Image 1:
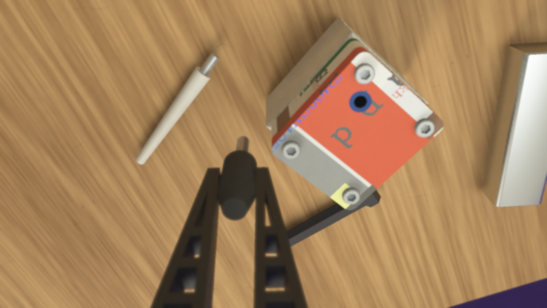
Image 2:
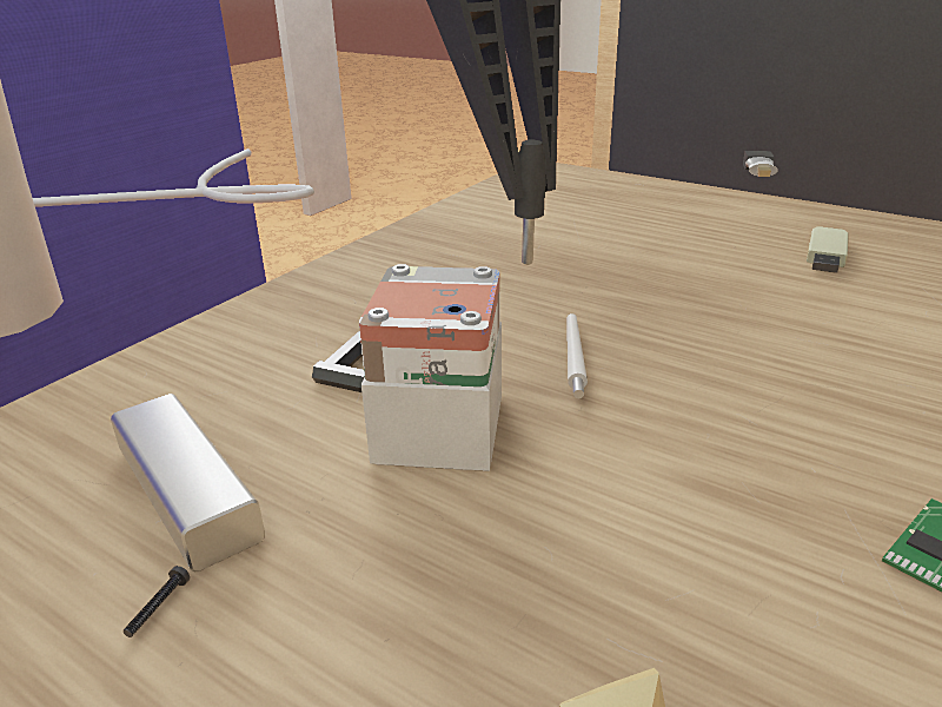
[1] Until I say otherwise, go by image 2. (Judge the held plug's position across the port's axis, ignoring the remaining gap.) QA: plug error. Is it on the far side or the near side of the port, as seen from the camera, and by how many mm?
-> Far side, 32 mm
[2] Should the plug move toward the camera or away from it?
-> toward
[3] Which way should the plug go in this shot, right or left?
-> It should go left.
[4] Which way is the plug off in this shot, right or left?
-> It's off to the right.
